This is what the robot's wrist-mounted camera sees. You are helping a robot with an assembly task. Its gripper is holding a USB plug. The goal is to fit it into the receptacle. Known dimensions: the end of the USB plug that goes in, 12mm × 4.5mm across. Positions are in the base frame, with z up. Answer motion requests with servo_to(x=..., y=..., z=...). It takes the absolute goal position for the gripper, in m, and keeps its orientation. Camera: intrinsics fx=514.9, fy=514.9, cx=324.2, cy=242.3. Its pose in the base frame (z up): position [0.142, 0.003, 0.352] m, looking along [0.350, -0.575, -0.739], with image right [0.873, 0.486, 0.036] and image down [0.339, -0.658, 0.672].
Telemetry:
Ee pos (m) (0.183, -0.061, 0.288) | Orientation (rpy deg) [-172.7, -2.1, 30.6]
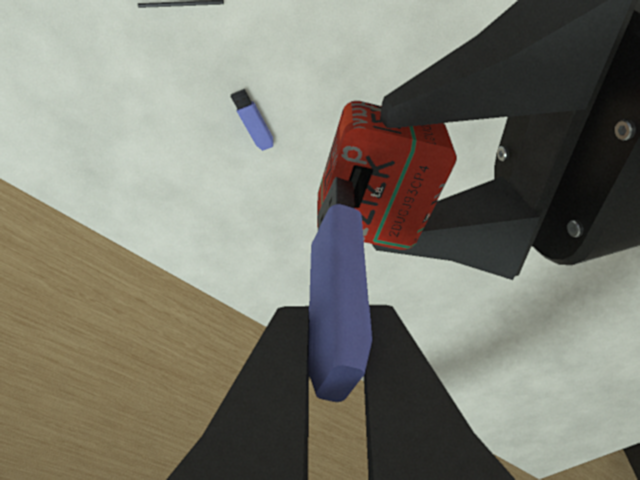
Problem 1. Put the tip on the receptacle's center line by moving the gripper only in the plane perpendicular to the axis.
servo_to(x=0.188, y=-0.059, z=0.288)
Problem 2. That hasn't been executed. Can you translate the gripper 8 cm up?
servo_to(x=0.183, y=-0.061, z=0.368)
